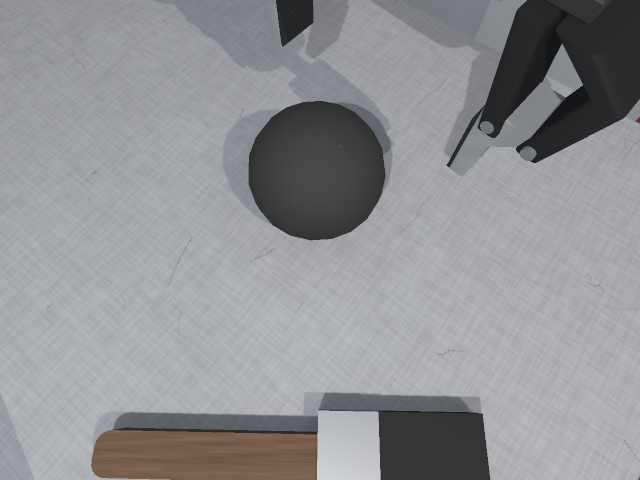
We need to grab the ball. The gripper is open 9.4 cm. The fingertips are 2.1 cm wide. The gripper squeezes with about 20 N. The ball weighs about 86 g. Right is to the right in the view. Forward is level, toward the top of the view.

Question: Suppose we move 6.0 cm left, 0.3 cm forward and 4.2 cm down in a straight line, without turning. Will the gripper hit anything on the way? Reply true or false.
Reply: true
